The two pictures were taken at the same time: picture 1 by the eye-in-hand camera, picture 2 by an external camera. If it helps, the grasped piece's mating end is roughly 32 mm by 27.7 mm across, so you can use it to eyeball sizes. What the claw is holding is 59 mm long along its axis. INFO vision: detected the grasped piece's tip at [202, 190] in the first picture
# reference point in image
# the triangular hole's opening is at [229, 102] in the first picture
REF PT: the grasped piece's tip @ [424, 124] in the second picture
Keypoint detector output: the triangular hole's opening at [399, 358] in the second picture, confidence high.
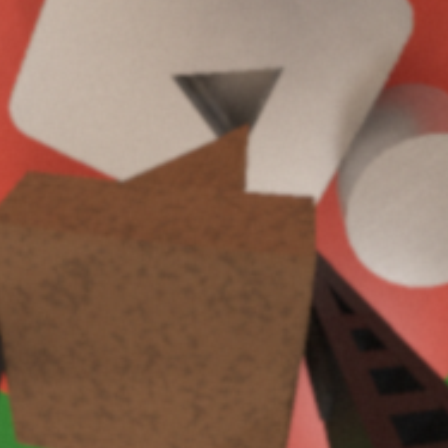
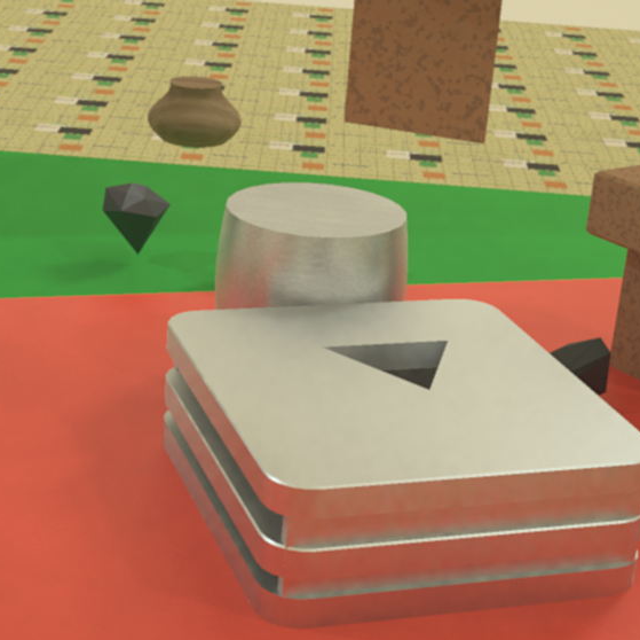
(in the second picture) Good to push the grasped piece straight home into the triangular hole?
Not yet. Roll the grasped piece 22 deg clockwise, as seen from its tail end. Then slide it straight in.

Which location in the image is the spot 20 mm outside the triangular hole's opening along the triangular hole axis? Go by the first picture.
[222, 128]

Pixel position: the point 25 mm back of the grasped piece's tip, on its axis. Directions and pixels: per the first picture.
[182, 251]

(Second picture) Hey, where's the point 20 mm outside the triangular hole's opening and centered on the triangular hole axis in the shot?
[408, 278]

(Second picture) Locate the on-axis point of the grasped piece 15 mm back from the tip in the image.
[432, 56]

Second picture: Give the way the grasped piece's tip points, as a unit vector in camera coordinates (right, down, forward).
[-0.07, 0.90, 0.42]

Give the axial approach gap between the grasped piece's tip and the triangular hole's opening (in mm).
56.4

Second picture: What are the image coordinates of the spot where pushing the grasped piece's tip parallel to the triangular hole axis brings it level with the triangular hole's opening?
[399, 358]

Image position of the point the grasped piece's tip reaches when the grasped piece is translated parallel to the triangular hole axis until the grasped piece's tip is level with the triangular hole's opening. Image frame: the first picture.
[229, 102]
